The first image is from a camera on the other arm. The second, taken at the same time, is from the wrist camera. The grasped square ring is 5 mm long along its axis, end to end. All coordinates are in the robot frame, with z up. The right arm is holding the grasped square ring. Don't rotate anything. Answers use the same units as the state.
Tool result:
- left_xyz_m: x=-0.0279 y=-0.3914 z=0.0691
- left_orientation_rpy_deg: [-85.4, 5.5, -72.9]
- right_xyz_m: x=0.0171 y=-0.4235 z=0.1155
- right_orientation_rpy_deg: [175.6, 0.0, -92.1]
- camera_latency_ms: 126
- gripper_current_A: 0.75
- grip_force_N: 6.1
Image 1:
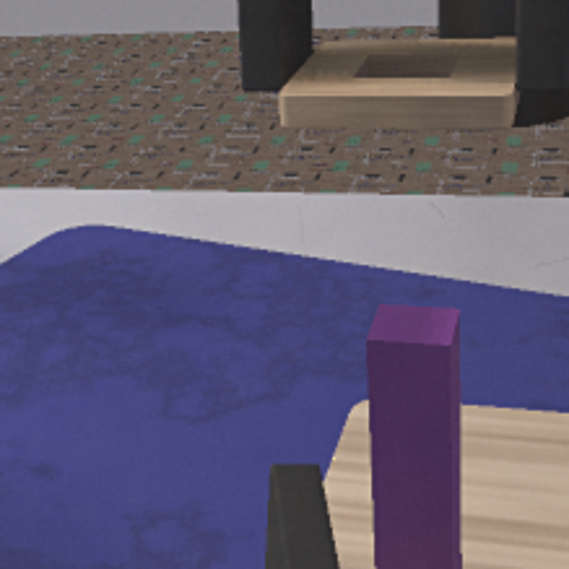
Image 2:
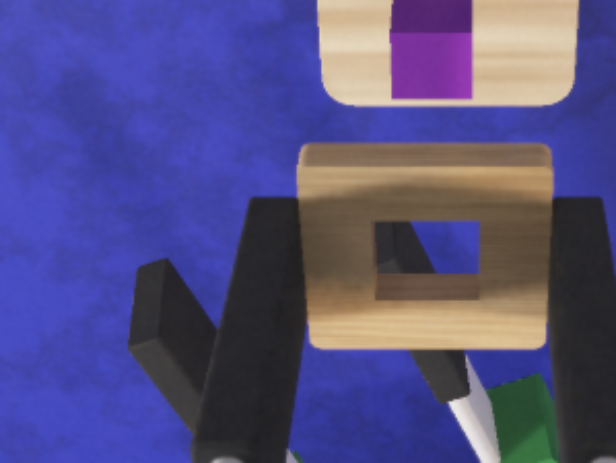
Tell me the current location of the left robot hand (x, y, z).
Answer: x=-0.0279 y=-0.3914 z=0.0691
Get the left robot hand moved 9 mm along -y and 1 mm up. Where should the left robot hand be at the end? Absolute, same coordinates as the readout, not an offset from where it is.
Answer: x=-0.0279 y=-0.4004 z=0.0701
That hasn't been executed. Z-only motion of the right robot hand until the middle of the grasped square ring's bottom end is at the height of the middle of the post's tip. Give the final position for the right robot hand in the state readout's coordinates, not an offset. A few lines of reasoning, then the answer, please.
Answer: Now at x=0.0171 y=-0.4235 z=0.1155
Move by x=0.0000 y=0.0000 z=-0.0361
x: 0.0171 + 0.0000 = 0.0171
y: -0.4235 + 0.0000 = -0.4235
z: 0.1155 - 0.0361 = 0.0794
So: x=0.0171 y=-0.4235 z=0.0794
